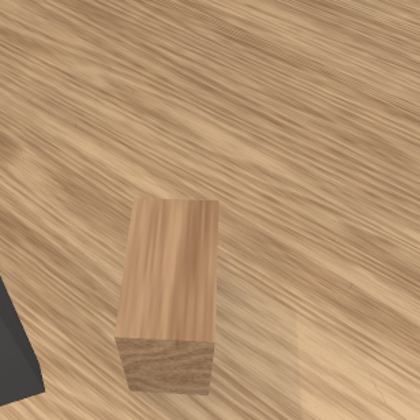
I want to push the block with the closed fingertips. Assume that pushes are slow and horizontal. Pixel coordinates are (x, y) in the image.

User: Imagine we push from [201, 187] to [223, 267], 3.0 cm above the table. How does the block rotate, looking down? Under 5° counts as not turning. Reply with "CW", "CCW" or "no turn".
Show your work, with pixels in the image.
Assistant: In the image, it goes mostly down.
The center of mass is at [172, 299]. Projected to the push's height, it's at [172, 292].
The push's line passes right of the center of mass.
Pushing down, right of the center of mass, turns it clockwise.
Answer: CW
